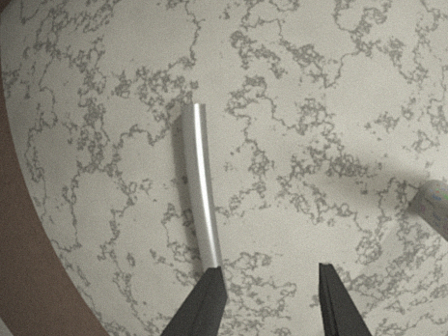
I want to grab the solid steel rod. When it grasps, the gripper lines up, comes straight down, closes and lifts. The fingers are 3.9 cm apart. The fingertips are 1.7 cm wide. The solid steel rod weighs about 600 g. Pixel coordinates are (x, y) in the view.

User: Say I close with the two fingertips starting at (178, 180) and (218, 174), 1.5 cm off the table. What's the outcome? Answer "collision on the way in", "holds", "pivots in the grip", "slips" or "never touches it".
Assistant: slips
